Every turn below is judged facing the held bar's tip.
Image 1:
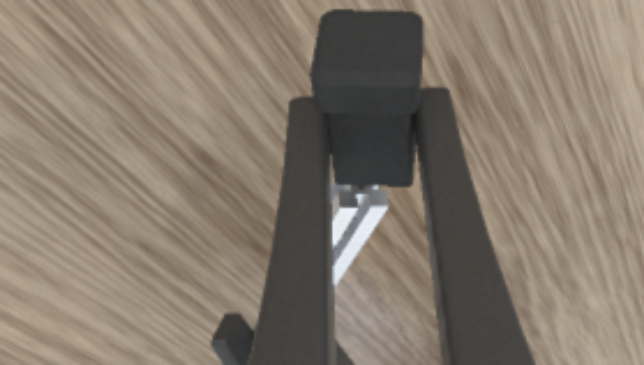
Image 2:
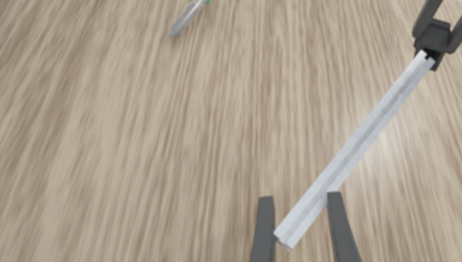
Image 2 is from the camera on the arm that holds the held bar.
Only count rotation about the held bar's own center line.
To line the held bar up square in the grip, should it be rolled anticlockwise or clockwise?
clockwise
